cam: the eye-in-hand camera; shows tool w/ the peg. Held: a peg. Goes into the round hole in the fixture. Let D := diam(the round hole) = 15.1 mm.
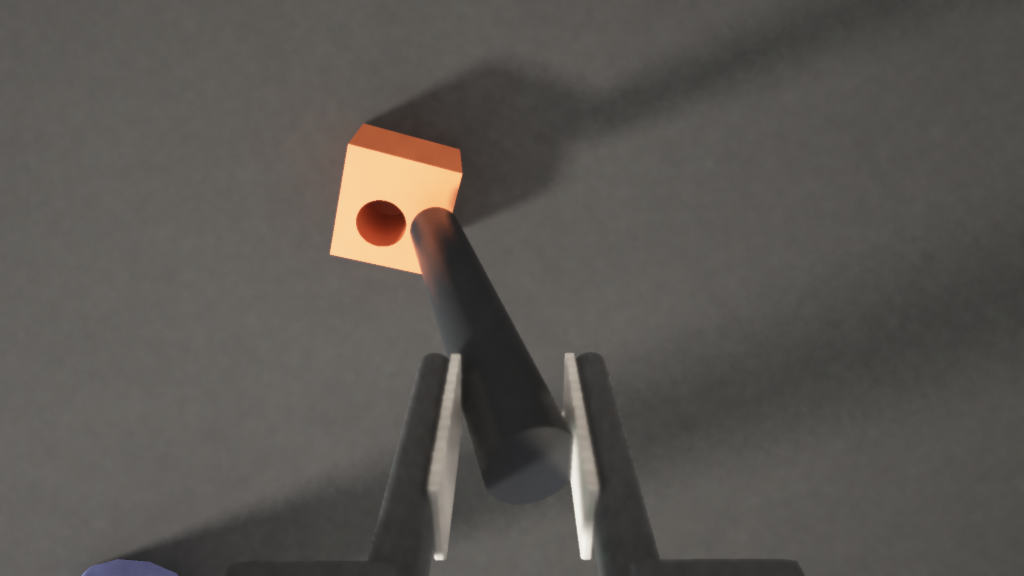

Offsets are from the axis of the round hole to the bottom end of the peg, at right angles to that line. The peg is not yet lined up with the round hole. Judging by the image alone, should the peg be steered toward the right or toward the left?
Toward the left

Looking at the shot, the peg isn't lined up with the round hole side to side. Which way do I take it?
Left

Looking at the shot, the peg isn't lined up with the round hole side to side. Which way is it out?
Right

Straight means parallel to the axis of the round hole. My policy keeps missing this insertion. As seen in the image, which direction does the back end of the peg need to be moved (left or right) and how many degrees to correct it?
Left, 9 degrees

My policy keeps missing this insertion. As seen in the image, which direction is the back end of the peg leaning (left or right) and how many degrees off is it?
Right, 9 degrees
